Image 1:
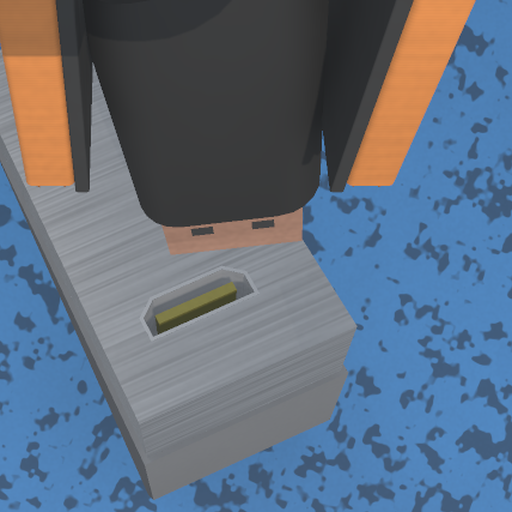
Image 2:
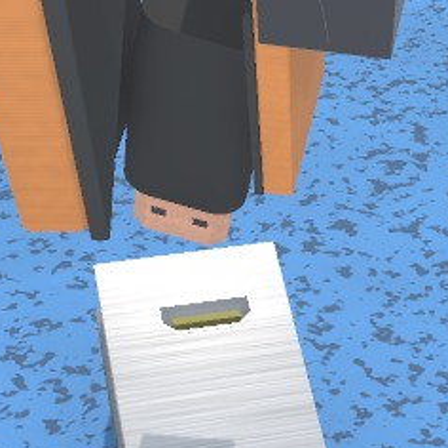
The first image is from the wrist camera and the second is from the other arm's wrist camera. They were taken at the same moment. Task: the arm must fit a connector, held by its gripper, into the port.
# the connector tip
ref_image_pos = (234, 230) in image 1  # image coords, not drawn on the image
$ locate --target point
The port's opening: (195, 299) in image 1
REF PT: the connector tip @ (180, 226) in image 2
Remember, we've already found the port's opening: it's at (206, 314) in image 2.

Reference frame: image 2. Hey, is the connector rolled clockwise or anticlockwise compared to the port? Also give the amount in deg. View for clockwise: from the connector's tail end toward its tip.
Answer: Clockwise, 24 degrees
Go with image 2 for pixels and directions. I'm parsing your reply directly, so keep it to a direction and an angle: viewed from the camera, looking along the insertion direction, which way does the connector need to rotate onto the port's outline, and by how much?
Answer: counterclockwise 24°
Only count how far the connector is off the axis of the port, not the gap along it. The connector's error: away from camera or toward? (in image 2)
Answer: Away from the camera.
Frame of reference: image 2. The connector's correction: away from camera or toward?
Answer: Toward the camera.
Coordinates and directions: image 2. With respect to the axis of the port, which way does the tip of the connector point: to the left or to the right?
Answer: Left
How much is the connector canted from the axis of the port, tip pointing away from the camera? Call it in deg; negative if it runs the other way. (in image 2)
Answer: -1
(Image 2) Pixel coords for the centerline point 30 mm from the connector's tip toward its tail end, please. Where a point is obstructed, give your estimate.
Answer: (203, 54)
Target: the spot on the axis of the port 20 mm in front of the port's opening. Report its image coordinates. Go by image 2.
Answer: (206, 229)
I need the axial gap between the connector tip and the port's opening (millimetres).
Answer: 17.4 mm
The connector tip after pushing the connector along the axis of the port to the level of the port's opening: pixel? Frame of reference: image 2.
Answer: (182, 300)
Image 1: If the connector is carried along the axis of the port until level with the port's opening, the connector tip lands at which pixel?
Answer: (230, 309)
